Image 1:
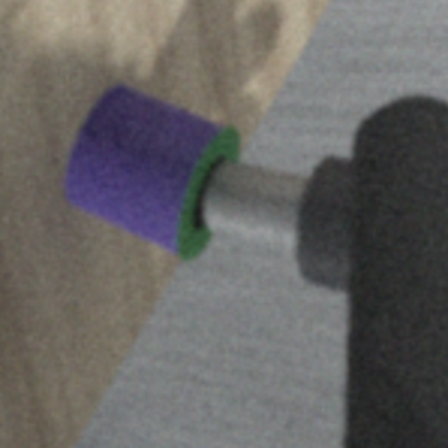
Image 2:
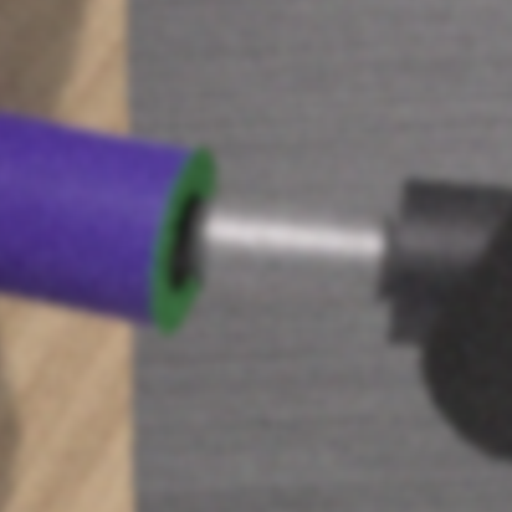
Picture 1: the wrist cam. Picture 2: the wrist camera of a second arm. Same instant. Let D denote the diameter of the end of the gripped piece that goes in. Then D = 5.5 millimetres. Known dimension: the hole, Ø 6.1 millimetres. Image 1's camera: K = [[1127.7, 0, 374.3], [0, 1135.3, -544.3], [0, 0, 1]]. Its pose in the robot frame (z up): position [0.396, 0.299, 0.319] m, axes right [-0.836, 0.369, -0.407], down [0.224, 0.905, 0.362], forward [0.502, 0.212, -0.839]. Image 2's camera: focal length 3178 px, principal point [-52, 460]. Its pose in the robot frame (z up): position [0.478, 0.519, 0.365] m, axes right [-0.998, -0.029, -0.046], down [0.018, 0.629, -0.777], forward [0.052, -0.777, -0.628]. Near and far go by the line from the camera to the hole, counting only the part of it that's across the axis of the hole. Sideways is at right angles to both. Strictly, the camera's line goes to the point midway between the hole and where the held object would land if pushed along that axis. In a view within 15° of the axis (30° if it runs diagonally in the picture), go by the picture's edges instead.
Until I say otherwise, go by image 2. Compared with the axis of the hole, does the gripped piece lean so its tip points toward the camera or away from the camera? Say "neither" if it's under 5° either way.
Toward
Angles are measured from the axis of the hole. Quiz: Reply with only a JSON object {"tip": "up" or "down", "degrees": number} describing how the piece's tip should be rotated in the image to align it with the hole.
{"tip": "up", "degrees": 6}
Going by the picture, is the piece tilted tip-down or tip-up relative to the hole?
tip-down
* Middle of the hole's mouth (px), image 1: [210, 192]
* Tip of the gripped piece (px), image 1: [215, 194]
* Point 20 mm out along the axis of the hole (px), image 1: [417, 284]
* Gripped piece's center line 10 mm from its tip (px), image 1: [313, 215]
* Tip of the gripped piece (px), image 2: [195, 242]
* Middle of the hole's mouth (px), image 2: [184, 241]
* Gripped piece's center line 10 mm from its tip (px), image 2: [377, 259]
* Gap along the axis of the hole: 0.6 mm
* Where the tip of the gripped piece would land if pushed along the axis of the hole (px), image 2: [185, 240]
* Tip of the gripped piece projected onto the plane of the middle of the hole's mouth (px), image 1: [210, 191]
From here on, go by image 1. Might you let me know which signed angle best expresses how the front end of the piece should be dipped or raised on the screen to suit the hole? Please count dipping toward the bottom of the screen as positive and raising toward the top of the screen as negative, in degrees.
-8°
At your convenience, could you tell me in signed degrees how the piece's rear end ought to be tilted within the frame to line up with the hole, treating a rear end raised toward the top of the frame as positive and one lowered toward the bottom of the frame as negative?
-8°
